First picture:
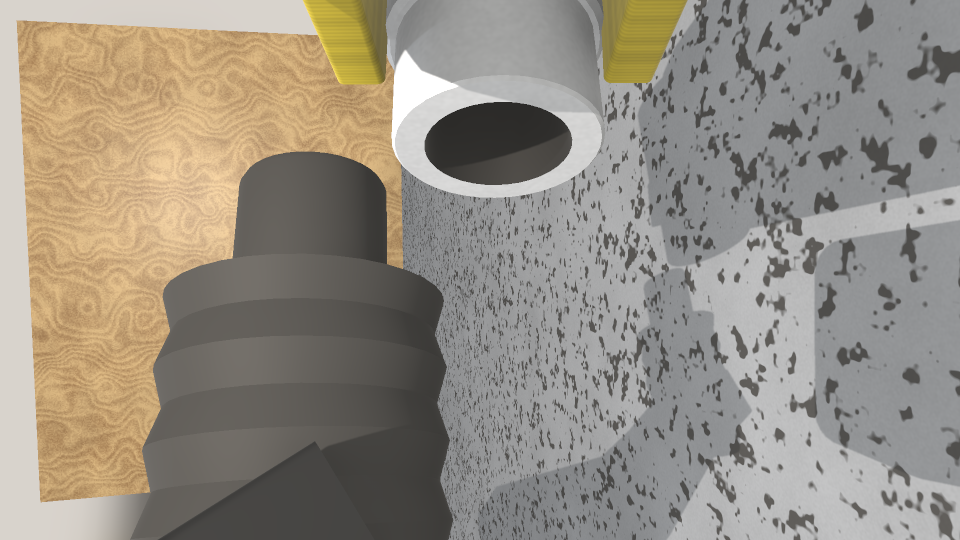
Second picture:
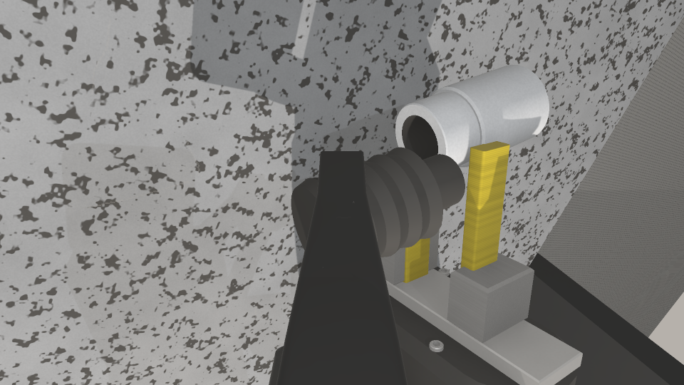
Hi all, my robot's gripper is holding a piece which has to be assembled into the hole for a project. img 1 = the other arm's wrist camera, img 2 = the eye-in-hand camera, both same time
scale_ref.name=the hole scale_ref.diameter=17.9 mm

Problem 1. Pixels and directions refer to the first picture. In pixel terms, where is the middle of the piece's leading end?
(315,187)
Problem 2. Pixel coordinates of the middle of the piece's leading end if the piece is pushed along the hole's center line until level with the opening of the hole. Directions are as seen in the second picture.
(465,170)
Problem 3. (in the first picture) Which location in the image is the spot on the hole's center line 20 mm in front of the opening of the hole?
(503,303)
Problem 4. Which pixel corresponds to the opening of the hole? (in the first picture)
(498,147)
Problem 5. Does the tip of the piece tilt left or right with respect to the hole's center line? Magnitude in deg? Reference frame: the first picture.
Left, 3°
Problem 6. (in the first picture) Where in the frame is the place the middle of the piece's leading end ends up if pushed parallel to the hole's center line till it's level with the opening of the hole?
(320,130)
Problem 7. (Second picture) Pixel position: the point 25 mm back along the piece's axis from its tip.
(378,206)
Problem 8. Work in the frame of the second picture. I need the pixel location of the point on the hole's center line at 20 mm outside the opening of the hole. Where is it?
(371,160)
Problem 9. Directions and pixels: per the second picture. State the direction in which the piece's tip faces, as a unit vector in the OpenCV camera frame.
[0.85, -0.32, 0.42]
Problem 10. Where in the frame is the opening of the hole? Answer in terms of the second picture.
(419,141)
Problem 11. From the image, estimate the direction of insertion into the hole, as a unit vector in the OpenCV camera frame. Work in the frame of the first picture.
[-0.02, -0.92, 0.39]
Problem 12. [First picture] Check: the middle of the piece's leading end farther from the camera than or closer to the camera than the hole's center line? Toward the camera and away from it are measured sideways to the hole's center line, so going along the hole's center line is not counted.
Closer
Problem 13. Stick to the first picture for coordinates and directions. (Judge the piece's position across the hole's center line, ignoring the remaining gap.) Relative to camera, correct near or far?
Far
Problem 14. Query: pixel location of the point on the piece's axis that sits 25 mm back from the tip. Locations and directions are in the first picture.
(305,418)
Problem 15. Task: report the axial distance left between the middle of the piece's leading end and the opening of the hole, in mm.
7.6 mm
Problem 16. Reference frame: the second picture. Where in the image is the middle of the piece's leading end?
(447,178)
